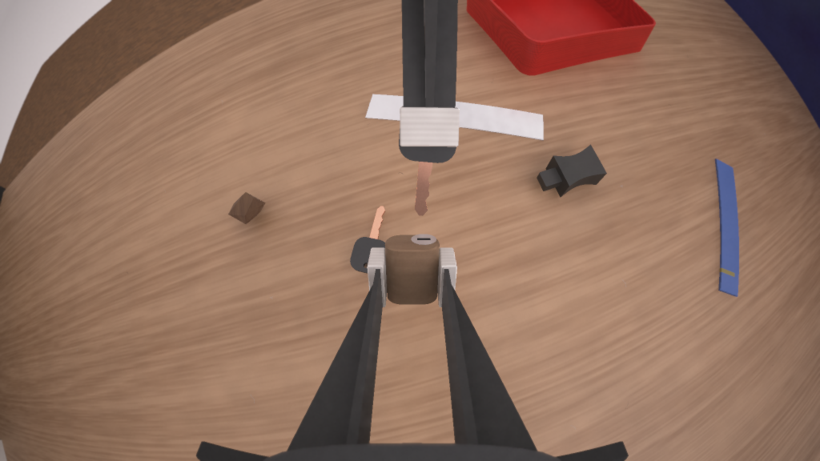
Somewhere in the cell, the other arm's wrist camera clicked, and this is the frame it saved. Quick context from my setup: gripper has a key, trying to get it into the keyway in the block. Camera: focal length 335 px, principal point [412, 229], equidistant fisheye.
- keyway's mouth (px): [423, 239]
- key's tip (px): [420, 214]
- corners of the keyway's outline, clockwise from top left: [417, 238], [430, 238], [430, 240], [417, 240]
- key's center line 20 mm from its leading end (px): [424, 174]
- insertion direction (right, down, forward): [0.00, 0.92, 0.40]
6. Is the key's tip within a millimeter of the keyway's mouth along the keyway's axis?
no
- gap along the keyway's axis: 11.4 mm
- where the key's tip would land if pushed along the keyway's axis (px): [420, 236]
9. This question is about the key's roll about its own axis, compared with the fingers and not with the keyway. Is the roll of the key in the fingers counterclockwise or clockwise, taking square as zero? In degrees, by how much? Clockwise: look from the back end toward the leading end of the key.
Unclear from this view: somewhere between 22 deg clockwise and 14 deg counterclockwise. I'd look again from closer, or from another side.
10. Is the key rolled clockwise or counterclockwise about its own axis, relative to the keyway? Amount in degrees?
Hard to tell from this view: probably between 25 deg clockwise and 10 deg counterclockwise. A closer look or another angle would help.
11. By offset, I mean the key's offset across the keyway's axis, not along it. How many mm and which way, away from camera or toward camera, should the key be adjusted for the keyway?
3.0 mm toward the camera.
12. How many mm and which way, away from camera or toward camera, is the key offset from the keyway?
3.0 mm away from the camera.
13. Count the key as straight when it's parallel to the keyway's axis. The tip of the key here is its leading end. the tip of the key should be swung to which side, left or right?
right
